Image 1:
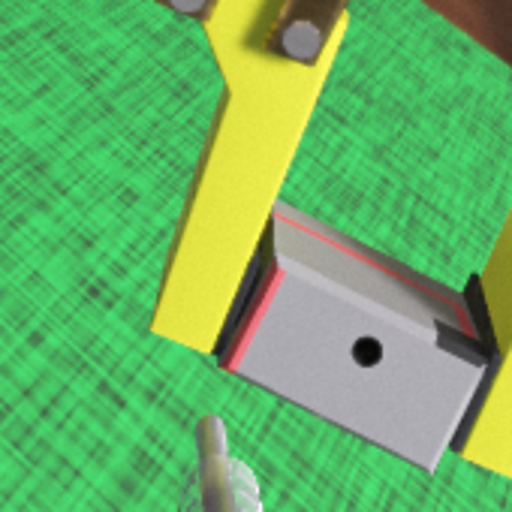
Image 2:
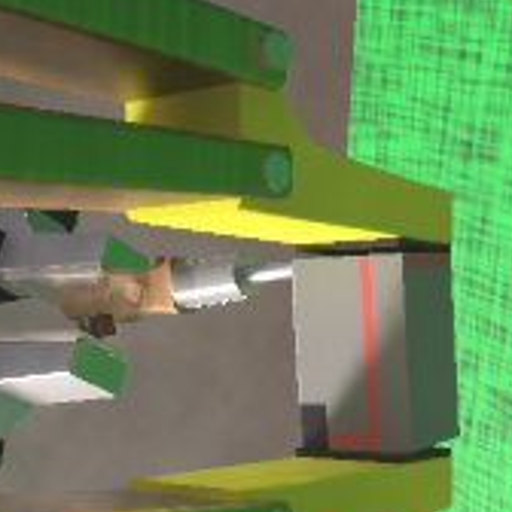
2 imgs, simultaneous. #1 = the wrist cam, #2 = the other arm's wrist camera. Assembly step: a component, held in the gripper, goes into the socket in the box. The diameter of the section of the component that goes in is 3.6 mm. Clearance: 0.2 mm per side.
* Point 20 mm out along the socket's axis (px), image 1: x=384, y=438
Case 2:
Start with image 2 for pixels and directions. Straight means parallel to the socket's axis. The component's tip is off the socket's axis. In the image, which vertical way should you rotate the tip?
Down
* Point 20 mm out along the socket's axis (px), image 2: x=217, y=356
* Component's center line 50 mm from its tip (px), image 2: x=97, y=299
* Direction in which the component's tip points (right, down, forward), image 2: [0.92, -0.11, -0.38]
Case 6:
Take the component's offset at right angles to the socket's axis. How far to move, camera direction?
12.9 mm toward the camera.
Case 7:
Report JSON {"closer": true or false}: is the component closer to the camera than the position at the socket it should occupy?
{"closer": false}
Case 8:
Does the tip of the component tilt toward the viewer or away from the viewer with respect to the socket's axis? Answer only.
Away
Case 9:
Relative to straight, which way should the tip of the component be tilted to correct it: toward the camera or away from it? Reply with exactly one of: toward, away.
toward
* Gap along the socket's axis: 8.9 mm
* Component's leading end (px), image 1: x=209, y=428
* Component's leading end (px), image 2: x=309, y=264
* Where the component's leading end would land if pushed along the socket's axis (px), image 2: x=350, y=262
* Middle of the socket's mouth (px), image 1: x=367, y=351
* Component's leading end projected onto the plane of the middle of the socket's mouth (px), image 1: x=211, y=390
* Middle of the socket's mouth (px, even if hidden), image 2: x=312, y=355
